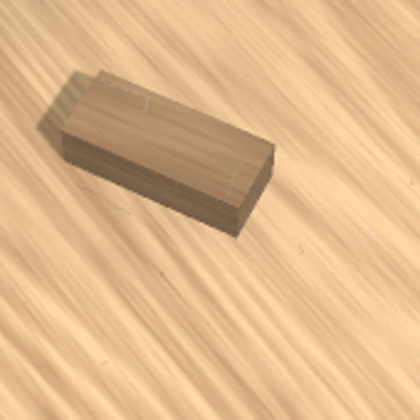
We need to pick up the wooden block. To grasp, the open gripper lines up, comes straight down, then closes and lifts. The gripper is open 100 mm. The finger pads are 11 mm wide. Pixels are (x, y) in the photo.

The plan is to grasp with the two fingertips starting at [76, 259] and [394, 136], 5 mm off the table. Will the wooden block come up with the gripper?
No.
